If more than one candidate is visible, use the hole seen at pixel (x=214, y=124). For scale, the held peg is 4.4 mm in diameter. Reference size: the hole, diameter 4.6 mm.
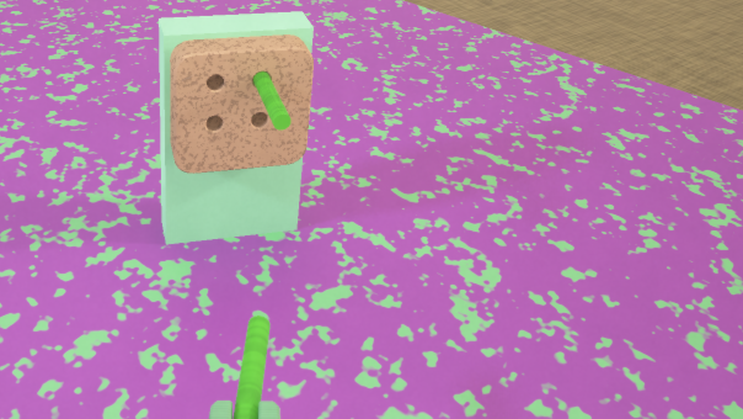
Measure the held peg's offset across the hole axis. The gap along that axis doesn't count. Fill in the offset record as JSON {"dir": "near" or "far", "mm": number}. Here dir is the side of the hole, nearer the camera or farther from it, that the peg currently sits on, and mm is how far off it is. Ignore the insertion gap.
{"dir": "far", "mm": 7.5}
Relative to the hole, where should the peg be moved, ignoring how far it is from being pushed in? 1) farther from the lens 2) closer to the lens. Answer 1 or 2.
2
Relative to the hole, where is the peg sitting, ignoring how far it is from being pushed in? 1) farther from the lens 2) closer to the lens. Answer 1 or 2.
1
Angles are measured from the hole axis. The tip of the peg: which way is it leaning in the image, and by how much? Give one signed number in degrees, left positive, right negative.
-17°
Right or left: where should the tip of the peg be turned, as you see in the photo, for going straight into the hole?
left
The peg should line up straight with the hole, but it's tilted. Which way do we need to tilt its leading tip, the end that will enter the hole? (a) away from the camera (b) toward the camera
b
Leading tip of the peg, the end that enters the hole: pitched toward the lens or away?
Away
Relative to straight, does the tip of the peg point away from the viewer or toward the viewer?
away
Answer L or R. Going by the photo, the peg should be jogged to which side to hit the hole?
R
